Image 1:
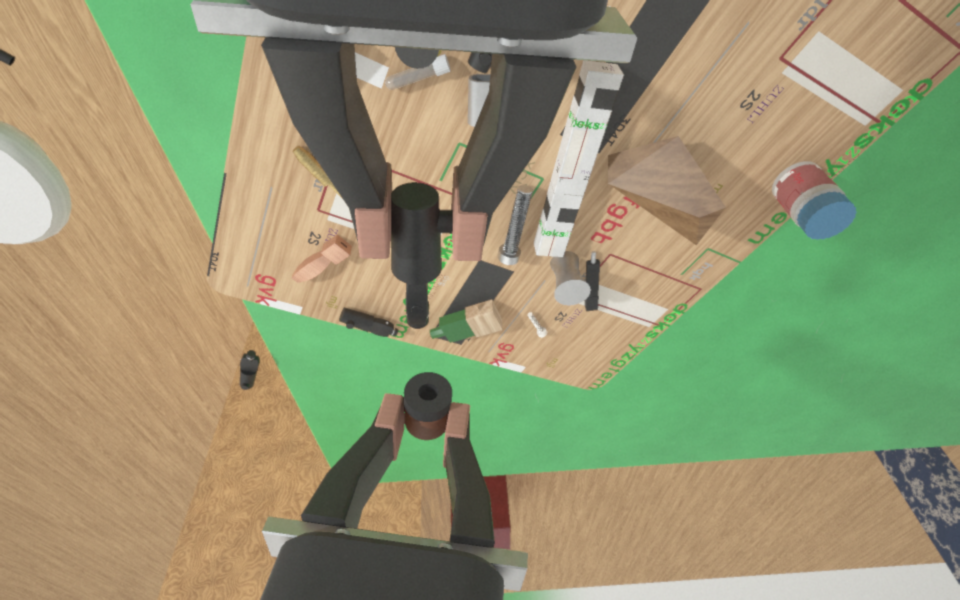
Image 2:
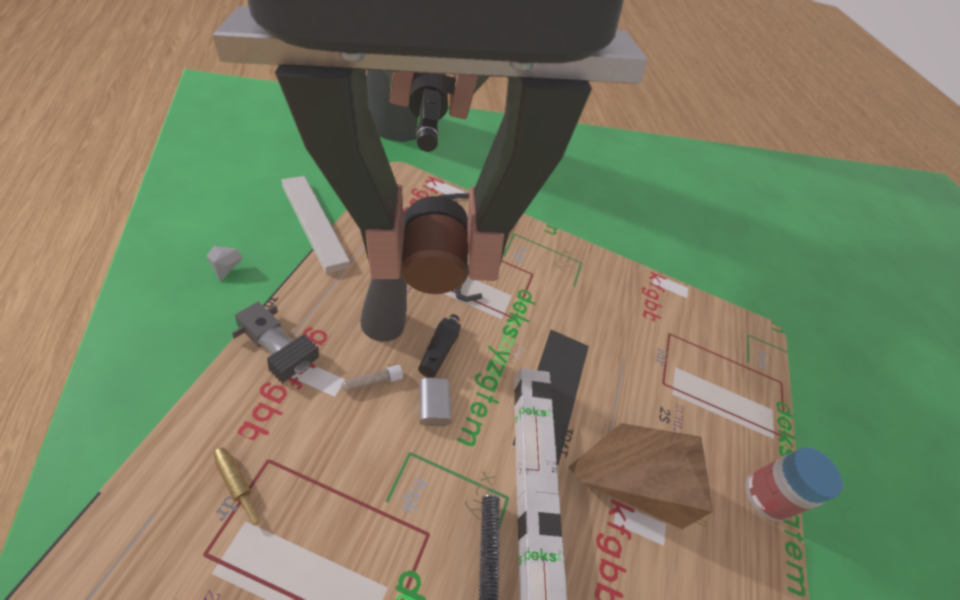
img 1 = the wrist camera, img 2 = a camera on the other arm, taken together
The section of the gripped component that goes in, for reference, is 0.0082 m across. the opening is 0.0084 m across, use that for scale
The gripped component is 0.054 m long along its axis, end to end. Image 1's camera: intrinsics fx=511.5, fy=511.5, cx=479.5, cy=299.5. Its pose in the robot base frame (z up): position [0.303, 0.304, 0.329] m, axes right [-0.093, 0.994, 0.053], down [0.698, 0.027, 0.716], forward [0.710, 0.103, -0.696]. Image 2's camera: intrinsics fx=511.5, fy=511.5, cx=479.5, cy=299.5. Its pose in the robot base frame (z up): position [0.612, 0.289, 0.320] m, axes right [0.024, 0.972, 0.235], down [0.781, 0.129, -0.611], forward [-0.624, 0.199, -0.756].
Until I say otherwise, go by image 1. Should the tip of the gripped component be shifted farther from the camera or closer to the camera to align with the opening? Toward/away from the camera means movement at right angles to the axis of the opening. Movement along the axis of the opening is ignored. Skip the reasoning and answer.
Closer
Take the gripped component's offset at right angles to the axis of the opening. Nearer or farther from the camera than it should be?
farther
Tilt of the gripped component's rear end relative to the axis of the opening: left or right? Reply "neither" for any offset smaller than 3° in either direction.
neither
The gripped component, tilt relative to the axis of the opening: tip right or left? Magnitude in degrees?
Right, 1.1°
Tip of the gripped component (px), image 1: (417, 320)
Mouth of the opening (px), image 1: (428, 392)
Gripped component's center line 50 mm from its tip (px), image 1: (415, 208)
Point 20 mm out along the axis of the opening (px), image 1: (429, 364)
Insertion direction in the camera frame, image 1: [-0.09, 0.68, 0.73]
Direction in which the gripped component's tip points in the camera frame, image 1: [-0.07, 0.69, 0.72]
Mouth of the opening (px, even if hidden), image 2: (436, 219)
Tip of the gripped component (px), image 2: (427, 143)
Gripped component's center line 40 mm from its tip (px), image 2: (429, 87)
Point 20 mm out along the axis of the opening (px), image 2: (438, 180)
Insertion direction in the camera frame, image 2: [0.02, 0.80, -0.60]
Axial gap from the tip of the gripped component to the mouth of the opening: 43.1 mm
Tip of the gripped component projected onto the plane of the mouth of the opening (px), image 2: (421, 222)
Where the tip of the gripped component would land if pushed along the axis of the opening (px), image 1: (417, 386)
